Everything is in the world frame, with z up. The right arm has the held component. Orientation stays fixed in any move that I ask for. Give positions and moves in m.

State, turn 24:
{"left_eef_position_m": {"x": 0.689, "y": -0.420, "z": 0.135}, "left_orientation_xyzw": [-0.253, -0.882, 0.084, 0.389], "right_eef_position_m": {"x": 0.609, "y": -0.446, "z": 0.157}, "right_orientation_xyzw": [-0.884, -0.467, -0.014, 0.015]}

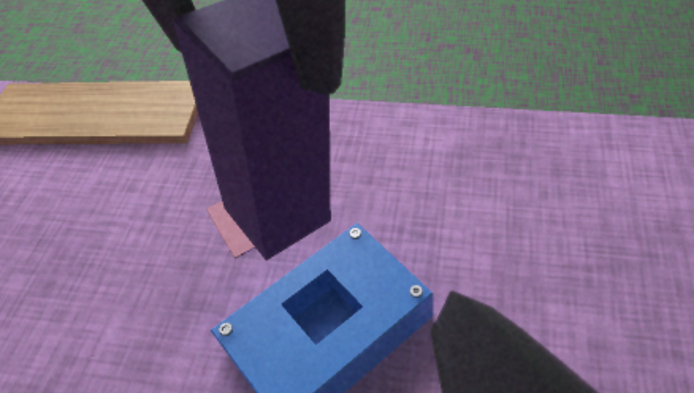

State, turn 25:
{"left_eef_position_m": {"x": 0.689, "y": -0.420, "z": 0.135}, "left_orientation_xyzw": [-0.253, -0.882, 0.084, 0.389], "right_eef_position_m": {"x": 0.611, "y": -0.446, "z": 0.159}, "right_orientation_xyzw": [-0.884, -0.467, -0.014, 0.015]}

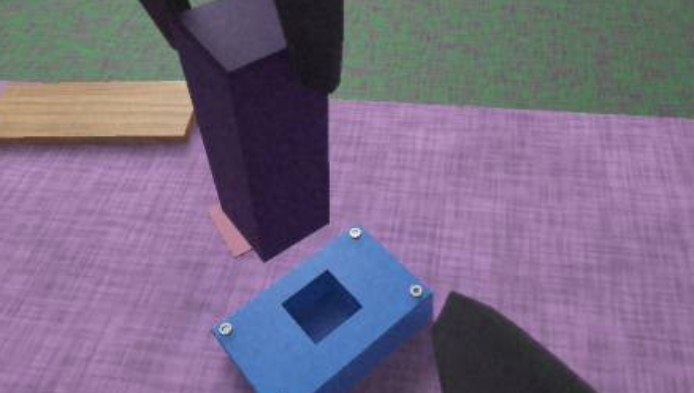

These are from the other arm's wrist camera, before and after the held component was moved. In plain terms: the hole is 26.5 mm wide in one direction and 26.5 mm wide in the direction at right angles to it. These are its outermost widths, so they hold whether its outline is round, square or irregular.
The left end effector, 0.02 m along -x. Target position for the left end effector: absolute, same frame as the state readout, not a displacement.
{"x": 0.669, "y": -0.420, "z": 0.135}
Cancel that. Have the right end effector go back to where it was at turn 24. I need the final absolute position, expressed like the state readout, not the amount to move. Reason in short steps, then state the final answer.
Now at {"x": 0.611, "y": -0.446, "z": 0.159}
Move by {"x": -0.002, "y": 0.000, "z": -0.002}
x: 0.611 - 0.002 = 0.609
y: -0.446 + 0.000 = -0.446
z: 0.159 - 0.002 = 0.157
Final answer: {"x": 0.609, "y": -0.446, "z": 0.157}
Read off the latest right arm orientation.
[-0.884, -0.467, -0.014, 0.015]
